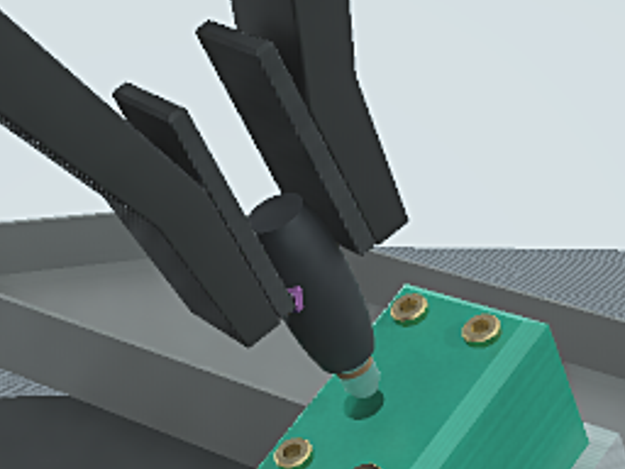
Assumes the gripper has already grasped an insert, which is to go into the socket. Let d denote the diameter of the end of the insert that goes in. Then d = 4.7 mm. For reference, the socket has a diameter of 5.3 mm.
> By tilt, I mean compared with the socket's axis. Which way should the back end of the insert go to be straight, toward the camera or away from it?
Toward the camera, by 8°.
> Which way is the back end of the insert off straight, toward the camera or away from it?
Away from the camera, by 8°.
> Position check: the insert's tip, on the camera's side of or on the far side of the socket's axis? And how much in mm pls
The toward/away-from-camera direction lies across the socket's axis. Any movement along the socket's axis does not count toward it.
camera's side, 1.3 mm
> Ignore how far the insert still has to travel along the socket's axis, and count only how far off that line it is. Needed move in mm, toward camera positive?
-1.3 mm
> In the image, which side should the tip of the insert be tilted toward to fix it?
Left
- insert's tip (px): (366, 389)
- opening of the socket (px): (363, 403)
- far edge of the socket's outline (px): (357, 389)
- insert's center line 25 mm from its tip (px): (283, 229)
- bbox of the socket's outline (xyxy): [342, 387, 384, 419]
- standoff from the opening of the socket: 3.3 mm
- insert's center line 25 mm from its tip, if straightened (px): (299, 241)
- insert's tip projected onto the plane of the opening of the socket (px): (374, 406)
